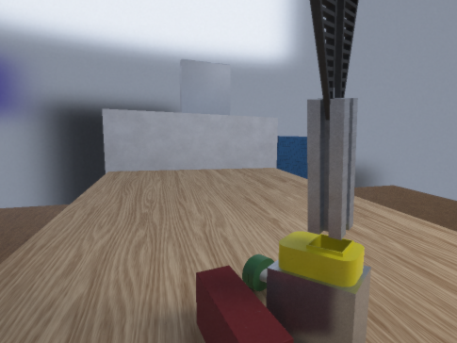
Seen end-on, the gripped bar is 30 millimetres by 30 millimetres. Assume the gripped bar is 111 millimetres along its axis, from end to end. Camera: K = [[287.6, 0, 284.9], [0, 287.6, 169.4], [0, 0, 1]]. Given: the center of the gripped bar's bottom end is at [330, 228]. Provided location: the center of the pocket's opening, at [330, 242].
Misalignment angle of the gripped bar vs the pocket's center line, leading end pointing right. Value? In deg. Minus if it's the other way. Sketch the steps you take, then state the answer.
Leading end at [330, 228]
50 mm back along its center line: [331, 173]
If it were straight, that would be at [333, 172]
The difference has a component of 2.0 px left
At about 1.2 px/mm, that's 2.0 / 1.2 = 1.7 mm
Its rear end leans asin(1.7 / 50) = 2° that way, so its leading end points right
=> 2
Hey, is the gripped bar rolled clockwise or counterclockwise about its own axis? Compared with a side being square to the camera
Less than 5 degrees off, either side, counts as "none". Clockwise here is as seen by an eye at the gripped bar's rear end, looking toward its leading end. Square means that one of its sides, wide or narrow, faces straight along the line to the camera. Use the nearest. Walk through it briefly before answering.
Across its leading end, its midline runs from [315, 225] to [347, 232]
Square to the camera, that would run from [313, 227] to [348, 229]
So it's rolled about 22° clockwise
=> Clockwise
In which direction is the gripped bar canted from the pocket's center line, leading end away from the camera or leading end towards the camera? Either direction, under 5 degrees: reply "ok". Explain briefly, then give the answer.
If it were straight, the gripped bar would be seen about 71° from end-on
It's seen about 63° from end-on
Its rear end leans 71 - 63 = 8° towards the camera, so its leading end points away from the camera
=> Away
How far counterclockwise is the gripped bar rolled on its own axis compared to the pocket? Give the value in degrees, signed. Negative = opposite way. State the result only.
-2
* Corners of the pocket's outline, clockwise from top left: [308, 244], [321, 234], [352, 240], [341, 252]
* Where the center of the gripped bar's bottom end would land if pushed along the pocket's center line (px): [330, 243]
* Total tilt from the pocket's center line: 8 degrees
